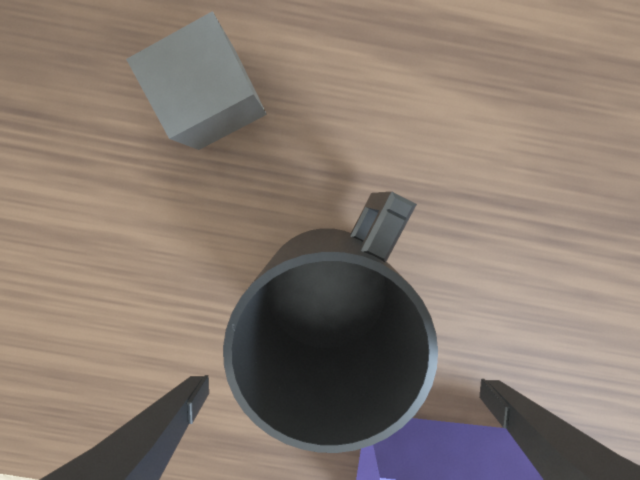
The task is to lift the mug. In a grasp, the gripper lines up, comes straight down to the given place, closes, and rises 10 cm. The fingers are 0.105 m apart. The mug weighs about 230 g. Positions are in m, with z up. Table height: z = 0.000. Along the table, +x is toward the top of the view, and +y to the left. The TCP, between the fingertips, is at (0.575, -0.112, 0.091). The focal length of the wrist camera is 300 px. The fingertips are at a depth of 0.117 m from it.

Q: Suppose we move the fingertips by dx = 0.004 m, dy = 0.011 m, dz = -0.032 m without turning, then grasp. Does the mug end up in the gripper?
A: Yes.

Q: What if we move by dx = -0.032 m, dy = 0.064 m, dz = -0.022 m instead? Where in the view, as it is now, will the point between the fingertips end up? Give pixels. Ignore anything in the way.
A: (207, 416)

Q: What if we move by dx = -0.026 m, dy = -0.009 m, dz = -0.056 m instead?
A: (351, 367)

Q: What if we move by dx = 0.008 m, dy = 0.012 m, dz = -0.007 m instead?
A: (314, 356)

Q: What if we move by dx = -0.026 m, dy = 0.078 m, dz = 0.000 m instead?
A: (148, 444)

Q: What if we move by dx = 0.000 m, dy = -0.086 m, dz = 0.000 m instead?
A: (565, 386)

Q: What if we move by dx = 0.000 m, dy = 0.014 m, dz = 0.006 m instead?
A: (307, 396)

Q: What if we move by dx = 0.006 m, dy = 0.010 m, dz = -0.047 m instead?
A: (318, 320)
